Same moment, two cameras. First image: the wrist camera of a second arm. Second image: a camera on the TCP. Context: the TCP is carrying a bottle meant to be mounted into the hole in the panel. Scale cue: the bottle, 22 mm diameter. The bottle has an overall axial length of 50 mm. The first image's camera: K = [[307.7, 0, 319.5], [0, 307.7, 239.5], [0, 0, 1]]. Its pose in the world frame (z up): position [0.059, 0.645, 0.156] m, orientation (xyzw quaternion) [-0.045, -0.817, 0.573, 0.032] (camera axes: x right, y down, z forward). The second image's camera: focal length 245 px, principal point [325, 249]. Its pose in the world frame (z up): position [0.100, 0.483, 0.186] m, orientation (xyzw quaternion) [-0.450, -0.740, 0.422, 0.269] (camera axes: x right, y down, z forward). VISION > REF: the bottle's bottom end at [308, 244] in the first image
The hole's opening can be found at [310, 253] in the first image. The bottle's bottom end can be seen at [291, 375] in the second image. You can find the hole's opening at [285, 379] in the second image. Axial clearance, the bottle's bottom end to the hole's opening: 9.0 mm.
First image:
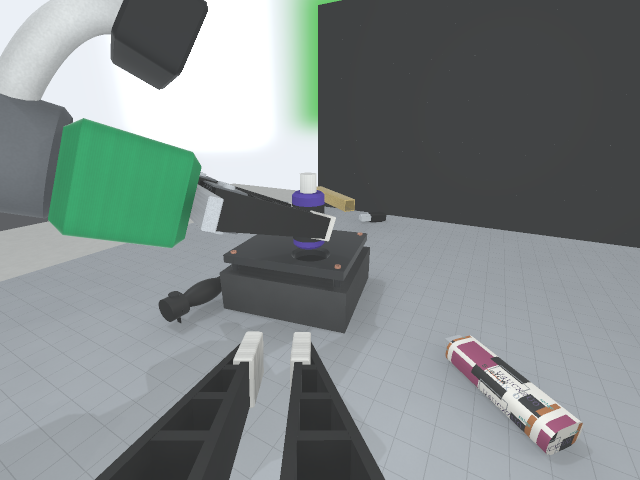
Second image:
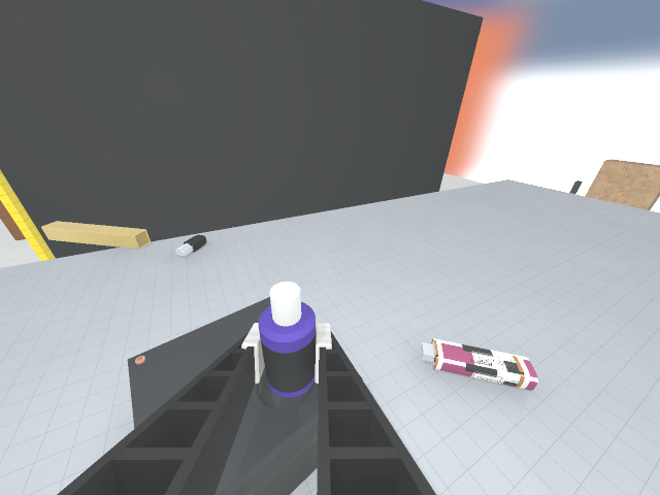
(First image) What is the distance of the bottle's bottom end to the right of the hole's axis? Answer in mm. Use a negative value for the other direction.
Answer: -1.3
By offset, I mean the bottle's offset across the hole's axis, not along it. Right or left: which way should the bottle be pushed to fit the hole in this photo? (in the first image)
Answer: It should be pushed to the right.
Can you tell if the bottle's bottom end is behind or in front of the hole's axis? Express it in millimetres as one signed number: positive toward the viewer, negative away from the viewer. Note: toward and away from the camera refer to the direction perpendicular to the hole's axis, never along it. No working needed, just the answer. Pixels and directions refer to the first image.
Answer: 5.7
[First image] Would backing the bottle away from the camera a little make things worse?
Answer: No
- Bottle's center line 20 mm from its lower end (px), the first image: [308, 217]
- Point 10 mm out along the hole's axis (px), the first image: [310, 240]
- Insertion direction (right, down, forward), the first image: [0.00, 0.94, 0.34]
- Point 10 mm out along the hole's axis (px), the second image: [283, 366]
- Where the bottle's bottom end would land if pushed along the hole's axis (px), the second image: [292, 387]
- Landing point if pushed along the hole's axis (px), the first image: [309, 256]
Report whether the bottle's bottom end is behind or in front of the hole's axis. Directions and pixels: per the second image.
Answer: In front
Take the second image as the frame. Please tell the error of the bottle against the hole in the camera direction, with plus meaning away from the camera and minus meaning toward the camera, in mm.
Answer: -4.8 mm
